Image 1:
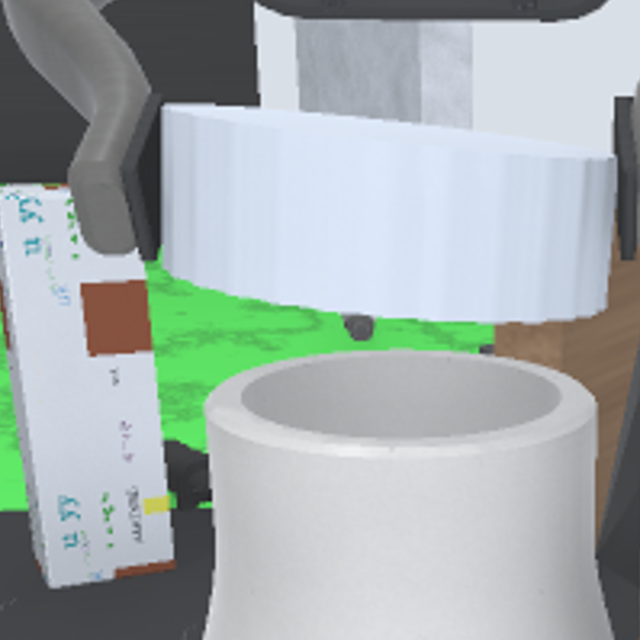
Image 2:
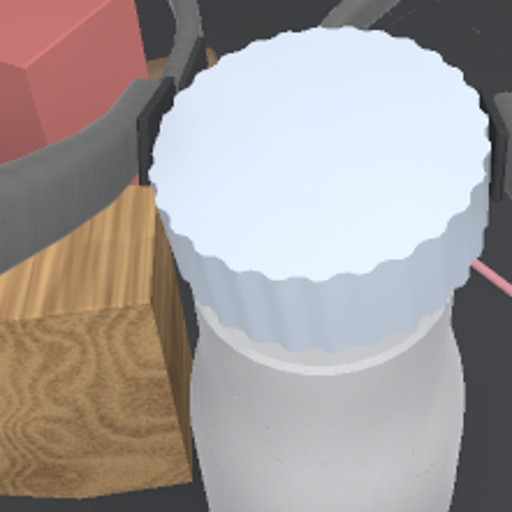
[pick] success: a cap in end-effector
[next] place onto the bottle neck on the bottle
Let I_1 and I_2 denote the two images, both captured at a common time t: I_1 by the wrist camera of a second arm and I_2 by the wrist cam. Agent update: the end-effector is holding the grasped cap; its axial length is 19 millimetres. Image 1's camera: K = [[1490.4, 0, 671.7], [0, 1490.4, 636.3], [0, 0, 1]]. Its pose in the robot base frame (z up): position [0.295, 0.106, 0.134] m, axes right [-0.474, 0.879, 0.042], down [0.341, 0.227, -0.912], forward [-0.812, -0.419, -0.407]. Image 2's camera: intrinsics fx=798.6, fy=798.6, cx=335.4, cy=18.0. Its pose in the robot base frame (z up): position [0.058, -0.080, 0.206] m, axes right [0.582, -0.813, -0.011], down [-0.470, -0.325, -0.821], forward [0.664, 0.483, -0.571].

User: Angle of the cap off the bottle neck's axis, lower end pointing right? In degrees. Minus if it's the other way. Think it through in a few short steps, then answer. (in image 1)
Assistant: Lower end at (390, 282)
10 mm back along its center line: (394, 204)
If it were straight, that would be at (388, 204)
The difference has a component of 6.4 px right
At about 7.87 px/mm, that's 6.4 / 7.87 = 0.8 mm
Its back end leans asin(0.8 / 10) = 5° that way, so its lower end points left
Final answer: -5

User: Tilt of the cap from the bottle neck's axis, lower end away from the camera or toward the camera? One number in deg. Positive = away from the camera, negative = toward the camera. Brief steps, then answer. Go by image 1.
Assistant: If it were straight, the cap would be seen about 79° from end-on
It's seen about 82° from end-on
Its back end leans 82 - 79 = 3° away from the camera, so its lower end points toward the camera
Final answer: -3

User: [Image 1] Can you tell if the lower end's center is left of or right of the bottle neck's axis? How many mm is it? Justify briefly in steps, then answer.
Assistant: Lower end at (390, 282), bottle neck at (404, 393)
Gap along the axis ≈ 14.3 mm
Pushed straight on, it lands at (394, 388)
Its miss has a component of 9.7 px left
Scale that way ≈ 7.52 px/mm
Offset = 9.7 / 7.52 = 1.3 mm
Final answer: Left, 1.3 mm

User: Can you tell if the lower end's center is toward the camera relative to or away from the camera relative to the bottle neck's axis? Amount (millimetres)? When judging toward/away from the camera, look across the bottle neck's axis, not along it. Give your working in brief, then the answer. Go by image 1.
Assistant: Image 1: lower end at (390, 282), bottle neck at (404, 393)
Image 2: lower end at (329, 205), bottle neck at (323, 247)
Let g be the gap along the axis, d the offset away from image 1's camera, and s the offset to the right in image 1
s ≈ -1.3 mm
In image 1 it looks 14.3 mm out along the axis: 0.97 g + 0.26 d = 14.3
In image 2 it looks 7.3 mm out along the axis: 0.63 g - 0.78 d - 0.01 s = 7.3
Solving: g = 14.2 mm, d = 2.1 mm
Final answer: Away, 2.1 mm
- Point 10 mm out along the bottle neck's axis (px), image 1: (401, 318)
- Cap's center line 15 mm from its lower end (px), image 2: (320, 149)
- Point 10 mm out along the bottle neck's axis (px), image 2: (322, 212)
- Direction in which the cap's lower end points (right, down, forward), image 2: [0.09, 0.78, 0.61]
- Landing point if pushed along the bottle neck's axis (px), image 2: (330, 256)

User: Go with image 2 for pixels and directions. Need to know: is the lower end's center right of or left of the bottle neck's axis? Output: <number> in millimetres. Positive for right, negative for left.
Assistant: 1.3
